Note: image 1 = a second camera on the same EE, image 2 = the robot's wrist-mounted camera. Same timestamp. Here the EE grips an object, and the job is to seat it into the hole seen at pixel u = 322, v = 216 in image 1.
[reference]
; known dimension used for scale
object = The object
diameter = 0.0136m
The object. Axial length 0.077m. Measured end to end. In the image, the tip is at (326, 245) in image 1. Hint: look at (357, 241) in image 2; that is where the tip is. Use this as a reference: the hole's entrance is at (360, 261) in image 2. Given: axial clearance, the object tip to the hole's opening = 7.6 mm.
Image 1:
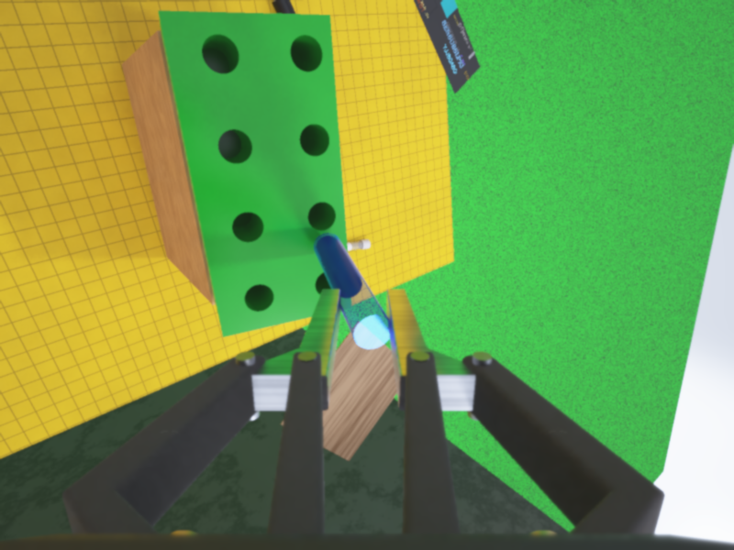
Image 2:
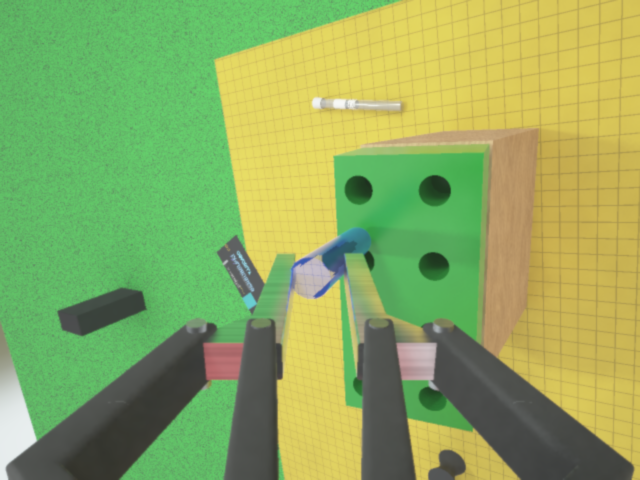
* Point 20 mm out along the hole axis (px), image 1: (335, 224)
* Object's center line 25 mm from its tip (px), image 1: (338, 266)
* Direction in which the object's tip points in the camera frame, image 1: [-0.27, -0.44, 0.85]
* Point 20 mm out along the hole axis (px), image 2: (347, 274)
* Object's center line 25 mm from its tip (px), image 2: (345, 250)
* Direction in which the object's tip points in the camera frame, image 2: [0.27, -0.15, 0.95]
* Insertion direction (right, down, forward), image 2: [0.39, -0.27, 0.88]
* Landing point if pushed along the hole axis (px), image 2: (362, 236)
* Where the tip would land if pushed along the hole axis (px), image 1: (322, 241)

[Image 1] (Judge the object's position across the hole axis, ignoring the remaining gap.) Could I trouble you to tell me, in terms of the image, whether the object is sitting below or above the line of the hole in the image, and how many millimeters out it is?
Below, 12.8 mm

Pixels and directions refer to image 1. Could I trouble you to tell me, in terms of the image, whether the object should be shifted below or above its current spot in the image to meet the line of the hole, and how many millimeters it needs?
Above, 12.8 mm

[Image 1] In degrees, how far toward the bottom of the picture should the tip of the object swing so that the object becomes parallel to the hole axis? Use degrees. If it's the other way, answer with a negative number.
7

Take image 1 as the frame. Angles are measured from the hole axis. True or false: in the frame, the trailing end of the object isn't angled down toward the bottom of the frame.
False

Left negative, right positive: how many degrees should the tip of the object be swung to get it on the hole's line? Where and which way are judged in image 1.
-7°
